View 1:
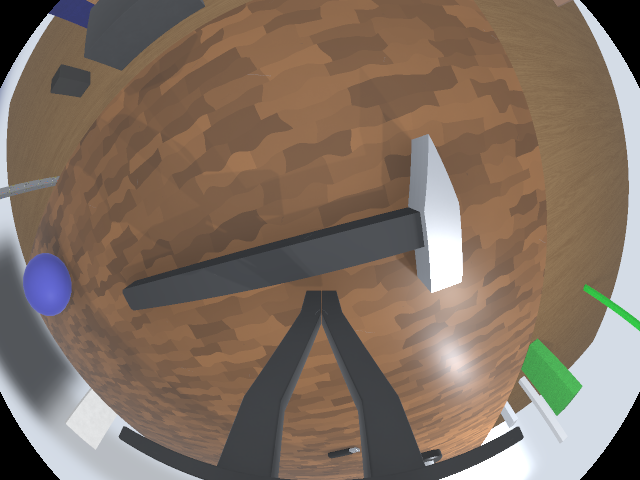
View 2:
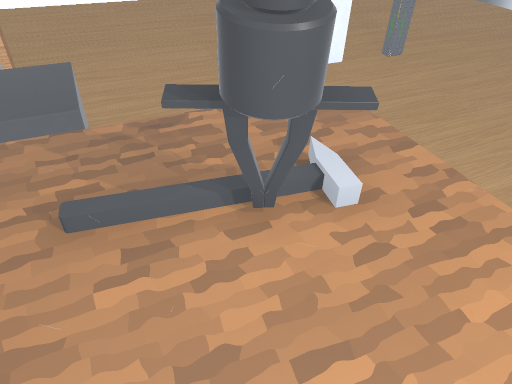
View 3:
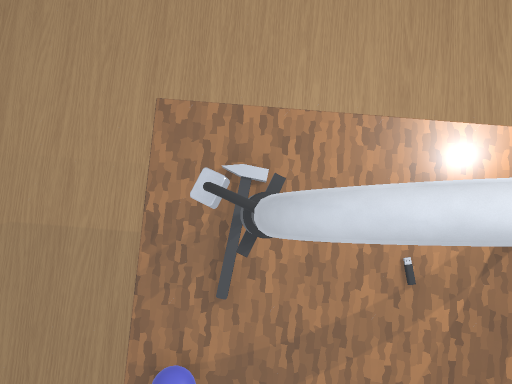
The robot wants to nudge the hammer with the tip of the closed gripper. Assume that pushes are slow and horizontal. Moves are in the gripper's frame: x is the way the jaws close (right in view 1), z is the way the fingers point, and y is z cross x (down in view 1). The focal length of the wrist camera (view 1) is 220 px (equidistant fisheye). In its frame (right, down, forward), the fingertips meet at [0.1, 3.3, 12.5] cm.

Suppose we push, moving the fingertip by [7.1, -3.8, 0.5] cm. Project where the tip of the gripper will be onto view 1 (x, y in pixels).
[444, 234]

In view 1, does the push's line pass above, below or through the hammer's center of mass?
Below it

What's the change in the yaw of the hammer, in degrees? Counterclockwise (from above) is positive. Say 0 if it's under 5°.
13
